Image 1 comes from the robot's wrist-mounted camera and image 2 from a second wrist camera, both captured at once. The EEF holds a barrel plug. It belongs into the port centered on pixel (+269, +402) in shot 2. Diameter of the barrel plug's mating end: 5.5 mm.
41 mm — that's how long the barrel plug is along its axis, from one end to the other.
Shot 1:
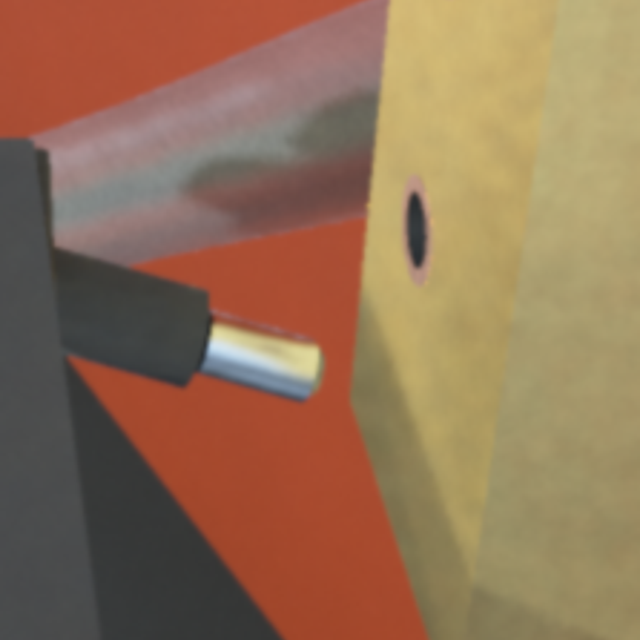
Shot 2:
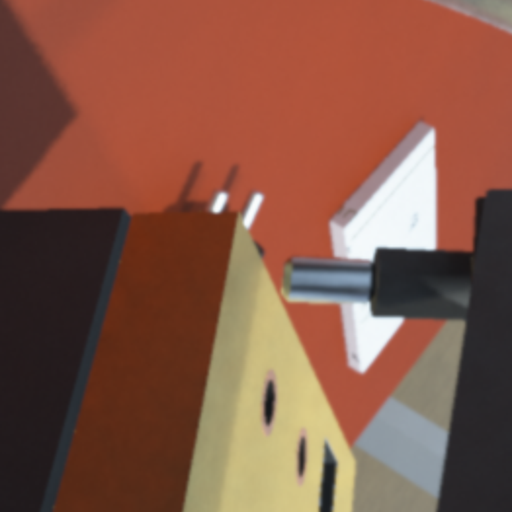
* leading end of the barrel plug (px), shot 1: (315, 373)
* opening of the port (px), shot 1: (416, 229)
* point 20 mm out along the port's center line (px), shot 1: (152, 226)
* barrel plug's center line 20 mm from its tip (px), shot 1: (94, 310)
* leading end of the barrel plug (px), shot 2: (283, 277)
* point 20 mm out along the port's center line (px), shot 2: (421, 399)
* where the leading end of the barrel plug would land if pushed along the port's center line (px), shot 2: (245, 278)
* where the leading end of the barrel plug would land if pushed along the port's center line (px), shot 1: (369, 374)

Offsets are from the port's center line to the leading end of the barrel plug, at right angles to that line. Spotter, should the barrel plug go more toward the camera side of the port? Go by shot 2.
No

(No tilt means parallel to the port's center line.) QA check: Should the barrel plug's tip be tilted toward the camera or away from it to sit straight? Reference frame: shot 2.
The tip should be tilted 16° away from the camera.

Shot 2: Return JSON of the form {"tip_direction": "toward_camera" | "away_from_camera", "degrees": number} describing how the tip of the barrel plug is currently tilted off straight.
{"tip_direction": "toward_camera", "degrees": 16}

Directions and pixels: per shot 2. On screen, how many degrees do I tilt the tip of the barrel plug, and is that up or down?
2°, down

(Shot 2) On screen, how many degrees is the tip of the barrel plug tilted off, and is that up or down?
2°, up
